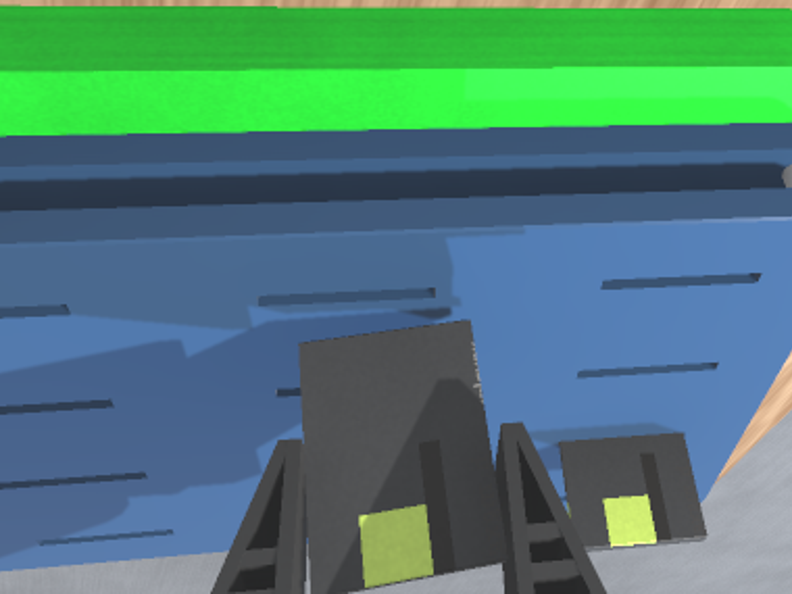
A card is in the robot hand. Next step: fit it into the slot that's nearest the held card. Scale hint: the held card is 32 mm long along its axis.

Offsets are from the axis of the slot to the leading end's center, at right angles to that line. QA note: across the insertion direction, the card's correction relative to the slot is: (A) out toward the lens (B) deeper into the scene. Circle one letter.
A

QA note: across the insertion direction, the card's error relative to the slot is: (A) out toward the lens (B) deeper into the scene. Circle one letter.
B

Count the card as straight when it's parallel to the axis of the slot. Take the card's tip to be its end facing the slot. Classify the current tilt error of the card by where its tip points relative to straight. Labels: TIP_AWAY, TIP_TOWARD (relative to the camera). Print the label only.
TIP_TOWARD

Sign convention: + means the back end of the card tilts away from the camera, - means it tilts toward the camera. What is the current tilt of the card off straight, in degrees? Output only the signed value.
+8

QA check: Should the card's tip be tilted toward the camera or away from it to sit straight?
The tip should be tilted 8° away from the camera.

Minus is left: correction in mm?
-5.4 mm

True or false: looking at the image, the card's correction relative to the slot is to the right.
False

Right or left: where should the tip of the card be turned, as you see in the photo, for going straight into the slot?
right

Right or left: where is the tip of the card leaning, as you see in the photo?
left
